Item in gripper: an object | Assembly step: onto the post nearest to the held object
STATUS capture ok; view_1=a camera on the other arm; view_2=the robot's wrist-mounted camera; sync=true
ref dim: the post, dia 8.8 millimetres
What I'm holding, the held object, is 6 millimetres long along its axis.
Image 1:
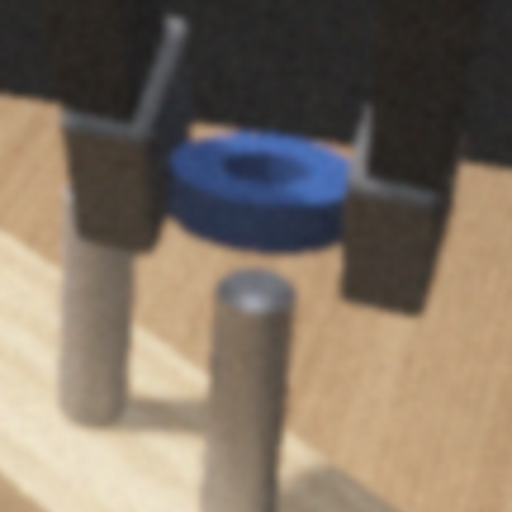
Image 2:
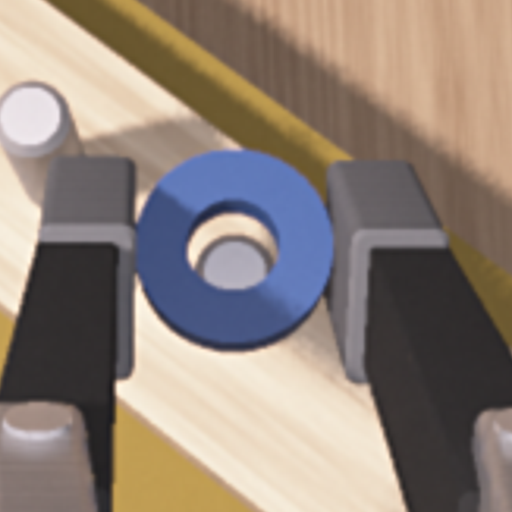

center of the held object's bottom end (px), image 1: (260, 218)
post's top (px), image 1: (256, 281)
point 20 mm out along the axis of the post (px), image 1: (271, 105)
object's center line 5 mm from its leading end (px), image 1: (265, 173)
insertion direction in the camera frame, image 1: [-0.04, 0.87, 0.49]
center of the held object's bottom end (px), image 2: (232, 258)
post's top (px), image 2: (234, 271)
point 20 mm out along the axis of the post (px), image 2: (234, 234)
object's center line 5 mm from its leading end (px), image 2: (233, 245)
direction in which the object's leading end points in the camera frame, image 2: [0.02, 0.35, 0.94]
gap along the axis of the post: 7.3 mm
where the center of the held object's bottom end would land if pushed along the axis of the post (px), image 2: (233, 271)
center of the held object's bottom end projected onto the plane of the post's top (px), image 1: (255, 281)
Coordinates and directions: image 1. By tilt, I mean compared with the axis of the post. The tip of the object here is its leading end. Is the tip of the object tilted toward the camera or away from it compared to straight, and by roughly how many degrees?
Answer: Toward the camera, 4°
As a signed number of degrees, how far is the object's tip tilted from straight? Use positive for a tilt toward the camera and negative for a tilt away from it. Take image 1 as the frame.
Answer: +4°
